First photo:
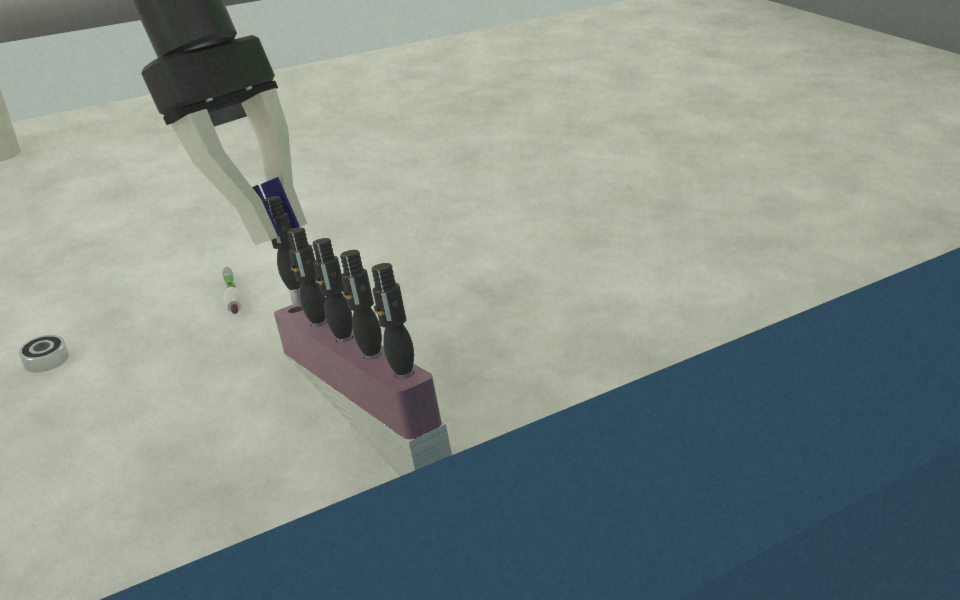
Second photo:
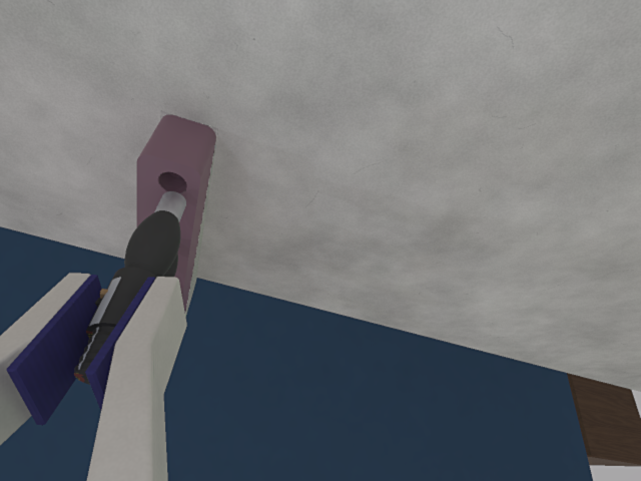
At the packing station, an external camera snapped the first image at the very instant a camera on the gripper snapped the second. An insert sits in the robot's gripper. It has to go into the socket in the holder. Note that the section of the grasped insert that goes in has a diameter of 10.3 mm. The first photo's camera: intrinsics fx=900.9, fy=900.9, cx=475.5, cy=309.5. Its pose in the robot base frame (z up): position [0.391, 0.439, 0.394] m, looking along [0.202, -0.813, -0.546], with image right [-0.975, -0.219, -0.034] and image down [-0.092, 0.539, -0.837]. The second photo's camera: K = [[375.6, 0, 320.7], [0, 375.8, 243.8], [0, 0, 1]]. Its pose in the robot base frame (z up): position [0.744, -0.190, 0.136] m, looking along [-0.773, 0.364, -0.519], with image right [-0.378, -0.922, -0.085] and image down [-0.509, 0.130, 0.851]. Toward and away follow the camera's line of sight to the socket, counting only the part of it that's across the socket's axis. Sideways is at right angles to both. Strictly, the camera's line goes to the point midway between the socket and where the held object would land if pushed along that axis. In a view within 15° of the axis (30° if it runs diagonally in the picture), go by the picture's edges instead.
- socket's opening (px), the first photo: (295,309)
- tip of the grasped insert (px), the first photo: (299,303)
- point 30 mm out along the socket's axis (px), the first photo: (286,272)
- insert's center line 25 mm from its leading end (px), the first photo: (291,271)
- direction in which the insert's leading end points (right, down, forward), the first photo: [0.18, 0.92, 0.36]
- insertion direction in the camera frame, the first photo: [0.16, 0.91, 0.39]
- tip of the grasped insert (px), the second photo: (174,200)
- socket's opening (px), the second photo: (172,183)
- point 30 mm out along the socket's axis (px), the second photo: (150,232)
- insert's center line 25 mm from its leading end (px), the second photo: (156,240)
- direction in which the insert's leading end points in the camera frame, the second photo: [0.00, -0.71, 0.71]
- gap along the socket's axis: 5.1 mm
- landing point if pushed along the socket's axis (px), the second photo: (177,192)
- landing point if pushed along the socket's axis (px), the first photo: (301,309)

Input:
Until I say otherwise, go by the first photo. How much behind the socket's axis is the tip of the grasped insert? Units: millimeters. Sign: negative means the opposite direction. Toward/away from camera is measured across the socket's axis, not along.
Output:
-3.5

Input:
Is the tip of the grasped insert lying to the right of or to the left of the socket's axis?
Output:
right

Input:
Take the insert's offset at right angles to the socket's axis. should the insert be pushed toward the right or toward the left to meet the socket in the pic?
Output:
toward the left

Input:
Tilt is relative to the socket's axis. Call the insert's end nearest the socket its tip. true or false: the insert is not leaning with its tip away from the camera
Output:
true
